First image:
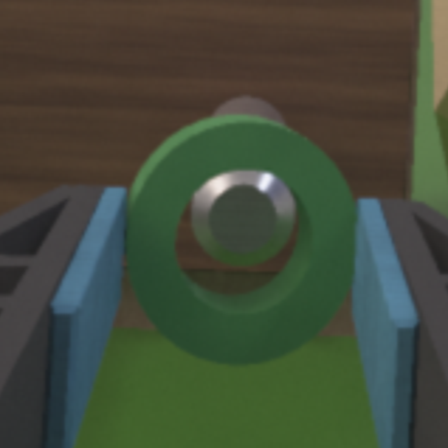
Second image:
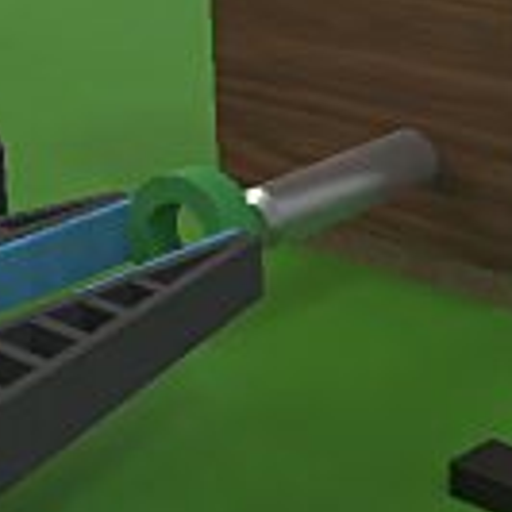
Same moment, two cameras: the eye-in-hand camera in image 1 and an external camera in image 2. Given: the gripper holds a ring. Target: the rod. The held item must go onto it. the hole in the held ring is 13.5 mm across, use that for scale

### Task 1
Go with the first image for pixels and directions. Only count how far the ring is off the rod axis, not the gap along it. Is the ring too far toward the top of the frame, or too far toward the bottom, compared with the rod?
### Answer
Too far toward the top
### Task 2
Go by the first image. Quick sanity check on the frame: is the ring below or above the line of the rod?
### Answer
Above
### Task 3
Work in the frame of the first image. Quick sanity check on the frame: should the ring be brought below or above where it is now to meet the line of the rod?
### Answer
Below
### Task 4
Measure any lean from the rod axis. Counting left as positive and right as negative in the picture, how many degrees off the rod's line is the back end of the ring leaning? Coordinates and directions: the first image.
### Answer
-8°
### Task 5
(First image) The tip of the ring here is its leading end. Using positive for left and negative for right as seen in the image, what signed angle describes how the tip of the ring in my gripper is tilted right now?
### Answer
8°
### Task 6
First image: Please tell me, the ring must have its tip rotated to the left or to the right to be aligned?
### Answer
To the right.
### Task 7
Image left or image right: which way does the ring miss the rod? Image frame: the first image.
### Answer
Image left
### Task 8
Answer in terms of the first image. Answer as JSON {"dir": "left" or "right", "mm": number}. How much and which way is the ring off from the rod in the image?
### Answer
{"dir": "left", "mm": 1}
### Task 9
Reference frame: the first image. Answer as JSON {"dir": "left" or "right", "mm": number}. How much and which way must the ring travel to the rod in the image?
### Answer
{"dir": "right", "mm": 1}
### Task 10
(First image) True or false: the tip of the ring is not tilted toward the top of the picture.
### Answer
True
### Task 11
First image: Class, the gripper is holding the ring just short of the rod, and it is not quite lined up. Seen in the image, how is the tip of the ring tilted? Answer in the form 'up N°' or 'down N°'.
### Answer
down 6°
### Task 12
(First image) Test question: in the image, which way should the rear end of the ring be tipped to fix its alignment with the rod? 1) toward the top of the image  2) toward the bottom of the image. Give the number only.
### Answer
2
